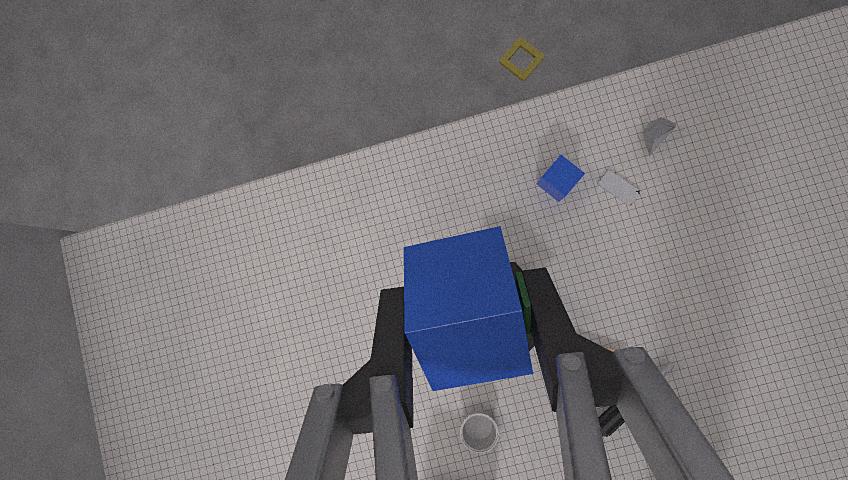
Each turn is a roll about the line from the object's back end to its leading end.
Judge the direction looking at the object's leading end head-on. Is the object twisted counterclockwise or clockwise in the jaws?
Clockwise
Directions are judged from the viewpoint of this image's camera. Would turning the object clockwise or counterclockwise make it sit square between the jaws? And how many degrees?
6° clockwise
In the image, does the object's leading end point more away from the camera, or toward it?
Away
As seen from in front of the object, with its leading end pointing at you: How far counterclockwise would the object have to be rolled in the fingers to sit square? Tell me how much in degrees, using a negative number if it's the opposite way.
6
